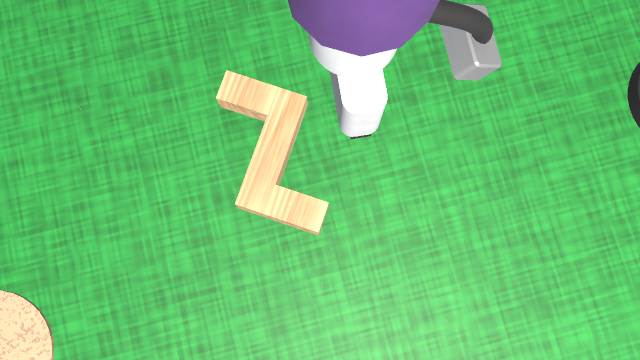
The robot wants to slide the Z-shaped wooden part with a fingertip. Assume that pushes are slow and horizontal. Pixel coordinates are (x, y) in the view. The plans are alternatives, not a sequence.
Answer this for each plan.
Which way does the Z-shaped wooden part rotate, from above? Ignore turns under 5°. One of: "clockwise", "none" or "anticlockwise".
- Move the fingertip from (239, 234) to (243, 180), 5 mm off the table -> clockwise
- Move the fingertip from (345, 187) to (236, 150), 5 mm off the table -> clockwise
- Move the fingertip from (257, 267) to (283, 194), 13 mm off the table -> anticlockwise
